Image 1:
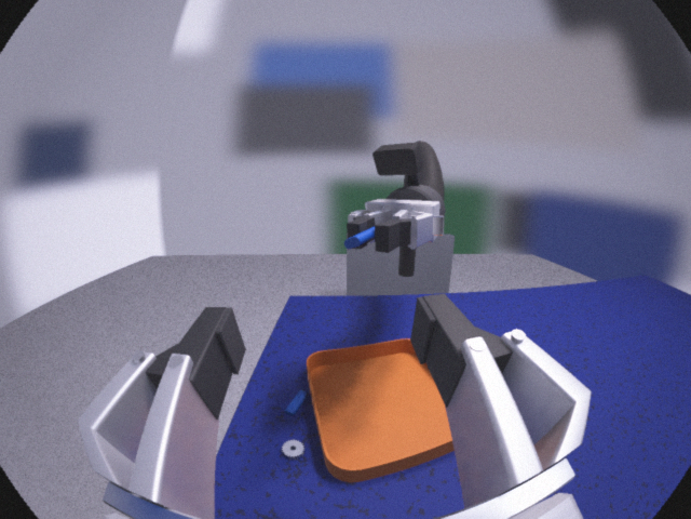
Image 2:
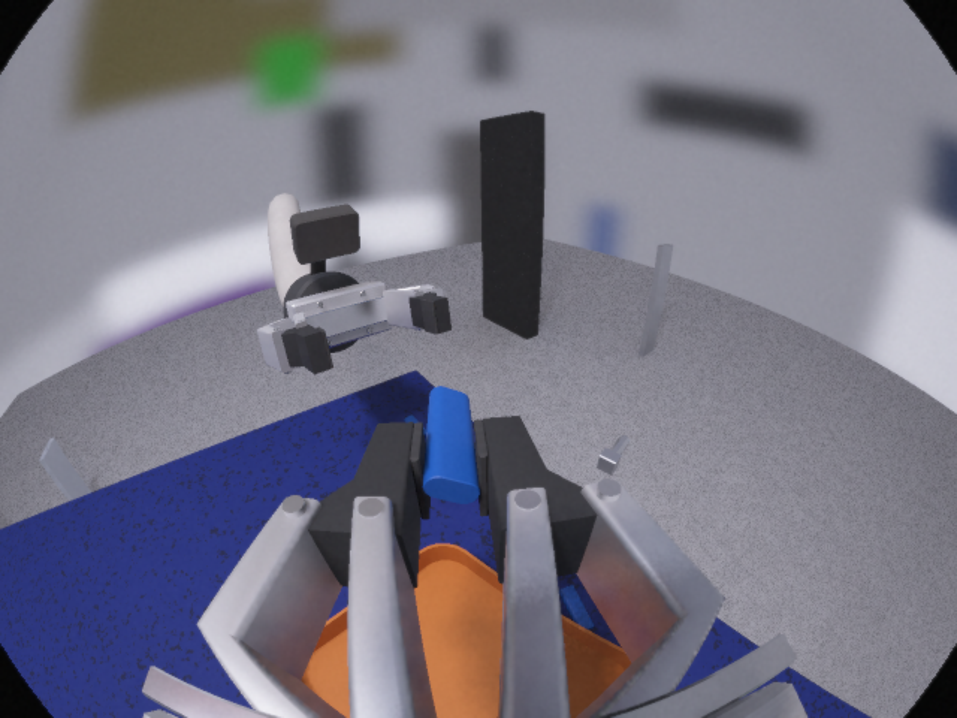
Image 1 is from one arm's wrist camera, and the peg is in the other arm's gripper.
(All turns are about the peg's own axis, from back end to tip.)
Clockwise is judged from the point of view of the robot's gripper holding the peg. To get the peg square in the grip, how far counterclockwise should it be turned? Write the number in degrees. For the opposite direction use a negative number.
24
